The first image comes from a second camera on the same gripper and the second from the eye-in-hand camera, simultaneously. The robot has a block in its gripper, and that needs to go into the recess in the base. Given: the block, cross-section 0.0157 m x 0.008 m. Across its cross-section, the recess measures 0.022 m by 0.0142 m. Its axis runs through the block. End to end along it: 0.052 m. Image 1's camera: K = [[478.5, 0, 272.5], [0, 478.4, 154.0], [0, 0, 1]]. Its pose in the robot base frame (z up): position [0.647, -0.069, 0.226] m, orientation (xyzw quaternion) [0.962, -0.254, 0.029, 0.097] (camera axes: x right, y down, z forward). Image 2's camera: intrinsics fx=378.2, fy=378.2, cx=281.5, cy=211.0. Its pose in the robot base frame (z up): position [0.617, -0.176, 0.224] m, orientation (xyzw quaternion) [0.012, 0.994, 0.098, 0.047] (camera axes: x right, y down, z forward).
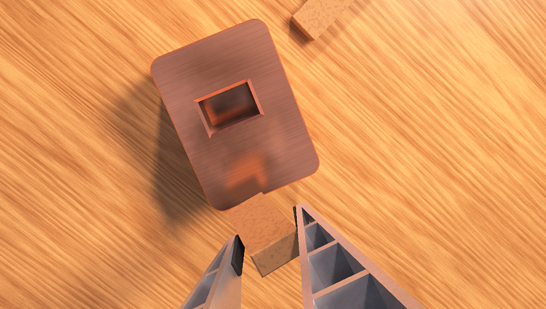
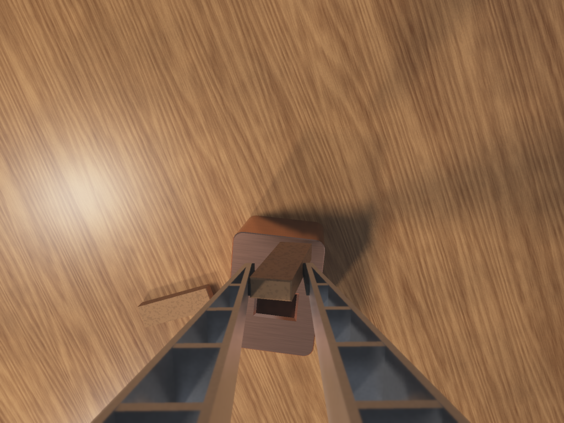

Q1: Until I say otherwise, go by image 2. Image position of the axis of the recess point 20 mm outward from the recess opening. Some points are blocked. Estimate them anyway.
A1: (271, 322)

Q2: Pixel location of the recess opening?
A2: (275, 304)

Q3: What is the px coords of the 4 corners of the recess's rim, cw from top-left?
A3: (257, 290), (296, 295), (294, 319), (255, 314)

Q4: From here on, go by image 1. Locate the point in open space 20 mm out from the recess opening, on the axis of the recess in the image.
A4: (230, 112)

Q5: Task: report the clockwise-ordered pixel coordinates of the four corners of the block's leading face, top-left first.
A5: (227, 212), (260, 193), (268, 208), (236, 226)

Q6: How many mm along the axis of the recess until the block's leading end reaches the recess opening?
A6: 17 mm

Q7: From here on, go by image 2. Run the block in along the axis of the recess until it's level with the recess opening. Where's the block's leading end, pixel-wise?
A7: (297, 241)

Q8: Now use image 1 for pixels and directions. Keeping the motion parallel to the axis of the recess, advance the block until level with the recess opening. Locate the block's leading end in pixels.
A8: (246, 199)

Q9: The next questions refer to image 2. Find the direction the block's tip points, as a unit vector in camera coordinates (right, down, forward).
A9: [0.21, -0.18, 0.96]

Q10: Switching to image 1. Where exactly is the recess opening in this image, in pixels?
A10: (229, 108)

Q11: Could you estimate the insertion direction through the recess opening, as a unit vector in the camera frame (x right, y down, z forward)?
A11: [-0.11, -0.17, 0.98]

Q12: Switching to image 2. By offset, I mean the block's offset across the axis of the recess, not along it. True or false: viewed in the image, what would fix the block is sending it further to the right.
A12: False

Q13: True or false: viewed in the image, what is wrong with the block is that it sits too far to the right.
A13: True

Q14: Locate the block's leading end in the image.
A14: (296, 250)

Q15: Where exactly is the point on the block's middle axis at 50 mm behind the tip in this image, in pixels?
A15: (271, 287)

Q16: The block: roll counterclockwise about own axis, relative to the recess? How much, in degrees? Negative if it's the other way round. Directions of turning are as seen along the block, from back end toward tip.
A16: +5

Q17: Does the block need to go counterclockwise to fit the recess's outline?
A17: No

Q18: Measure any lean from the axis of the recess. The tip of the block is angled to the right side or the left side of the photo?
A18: It is angled to the right side.

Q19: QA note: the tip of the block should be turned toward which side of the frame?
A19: Left

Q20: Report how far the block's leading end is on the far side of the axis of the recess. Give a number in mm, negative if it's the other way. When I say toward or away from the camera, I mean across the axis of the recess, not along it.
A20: -39

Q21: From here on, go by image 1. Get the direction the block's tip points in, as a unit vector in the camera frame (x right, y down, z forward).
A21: [-0.22, -0.12, 0.97]

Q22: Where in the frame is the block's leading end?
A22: (248, 210)
